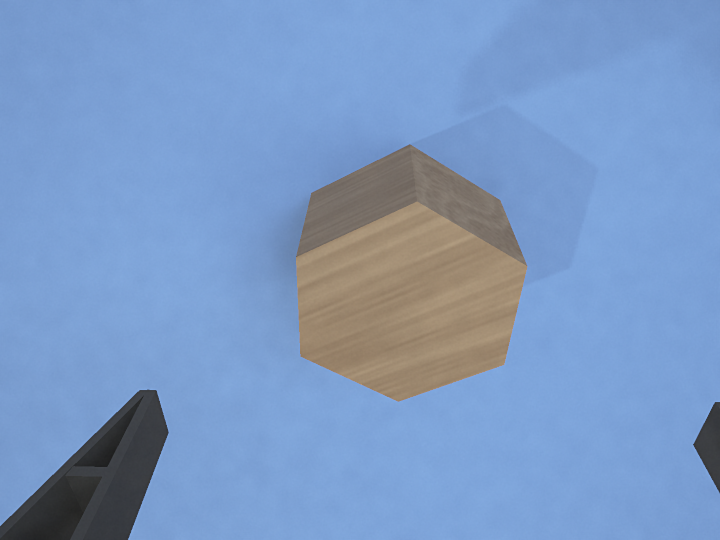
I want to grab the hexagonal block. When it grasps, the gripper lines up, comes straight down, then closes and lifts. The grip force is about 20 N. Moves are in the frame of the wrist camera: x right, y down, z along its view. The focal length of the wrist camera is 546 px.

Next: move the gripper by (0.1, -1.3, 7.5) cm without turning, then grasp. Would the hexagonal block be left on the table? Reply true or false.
false

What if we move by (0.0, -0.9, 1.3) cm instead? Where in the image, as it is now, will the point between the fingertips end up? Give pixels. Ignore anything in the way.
(421, 354)
